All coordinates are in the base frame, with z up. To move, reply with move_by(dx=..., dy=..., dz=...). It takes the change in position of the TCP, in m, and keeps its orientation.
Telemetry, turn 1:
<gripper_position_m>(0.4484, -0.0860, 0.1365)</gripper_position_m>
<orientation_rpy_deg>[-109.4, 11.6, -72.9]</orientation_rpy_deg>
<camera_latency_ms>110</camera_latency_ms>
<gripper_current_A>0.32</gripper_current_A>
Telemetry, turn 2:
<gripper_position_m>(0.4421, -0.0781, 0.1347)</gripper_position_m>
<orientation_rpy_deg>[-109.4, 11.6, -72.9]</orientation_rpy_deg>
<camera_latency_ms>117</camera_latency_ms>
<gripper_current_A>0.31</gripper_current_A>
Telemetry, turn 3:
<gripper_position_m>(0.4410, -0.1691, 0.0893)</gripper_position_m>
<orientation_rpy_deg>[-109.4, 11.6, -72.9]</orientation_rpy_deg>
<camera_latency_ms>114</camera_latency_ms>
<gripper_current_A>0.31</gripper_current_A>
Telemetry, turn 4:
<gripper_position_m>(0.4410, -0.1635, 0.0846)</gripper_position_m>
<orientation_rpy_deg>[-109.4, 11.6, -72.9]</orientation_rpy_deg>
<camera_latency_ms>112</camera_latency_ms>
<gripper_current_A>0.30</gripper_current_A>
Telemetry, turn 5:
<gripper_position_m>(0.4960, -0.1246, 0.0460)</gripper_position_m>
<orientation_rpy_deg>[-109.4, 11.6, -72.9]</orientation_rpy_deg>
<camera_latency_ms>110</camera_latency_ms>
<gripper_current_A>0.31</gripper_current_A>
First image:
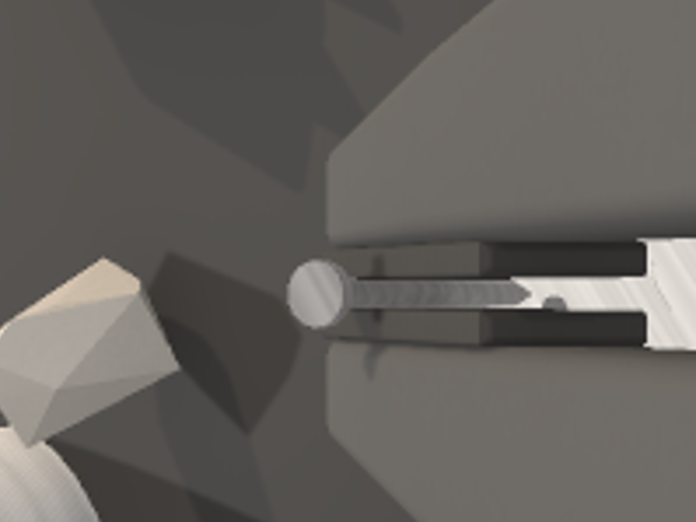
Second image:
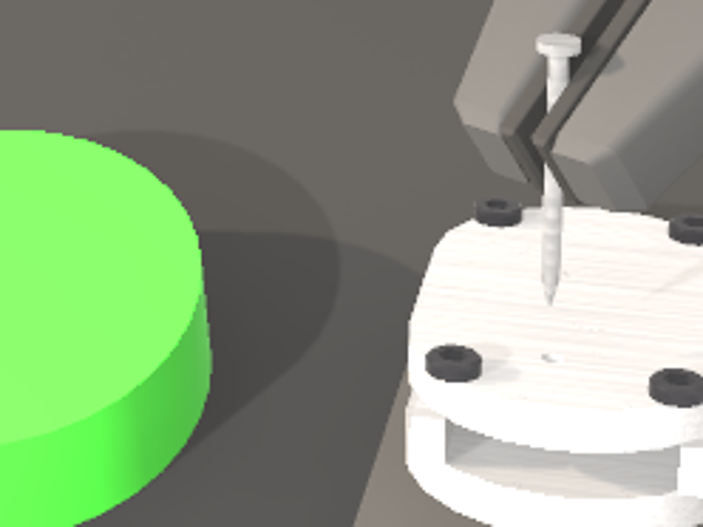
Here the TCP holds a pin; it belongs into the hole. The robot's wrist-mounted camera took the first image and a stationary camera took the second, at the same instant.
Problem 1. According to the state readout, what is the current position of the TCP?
(0.4960, -0.1246, 0.0460)

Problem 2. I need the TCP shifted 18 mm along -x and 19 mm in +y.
move_by(dx=-0.0180, dy=0.0190, dz=0.0000)

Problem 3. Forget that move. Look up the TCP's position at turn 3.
(0.4410, -0.1691, 0.0893)
